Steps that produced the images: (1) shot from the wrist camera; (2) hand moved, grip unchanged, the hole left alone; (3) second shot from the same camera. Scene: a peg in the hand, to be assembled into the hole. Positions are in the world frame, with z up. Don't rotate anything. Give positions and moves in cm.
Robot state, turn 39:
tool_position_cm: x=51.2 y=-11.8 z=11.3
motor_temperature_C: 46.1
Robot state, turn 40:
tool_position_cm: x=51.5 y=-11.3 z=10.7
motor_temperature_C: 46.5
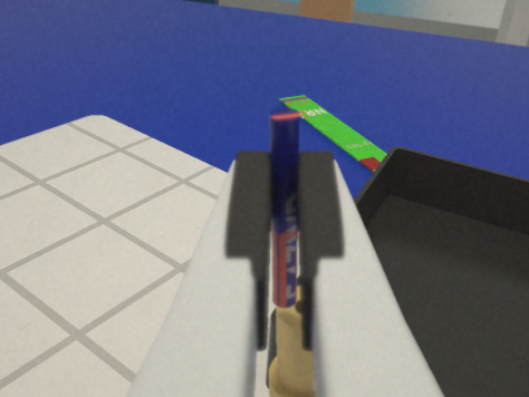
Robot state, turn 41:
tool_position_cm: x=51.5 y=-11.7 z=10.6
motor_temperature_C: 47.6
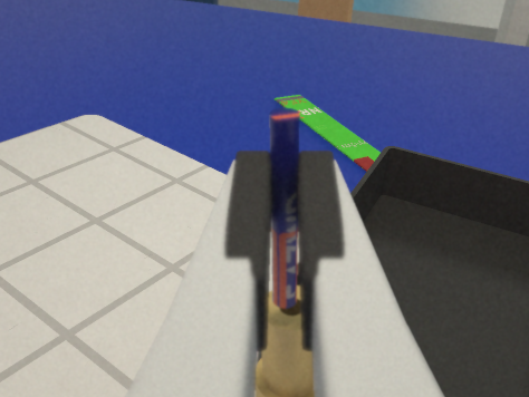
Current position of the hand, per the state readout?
x=51.5 y=-11.7 z=10.6
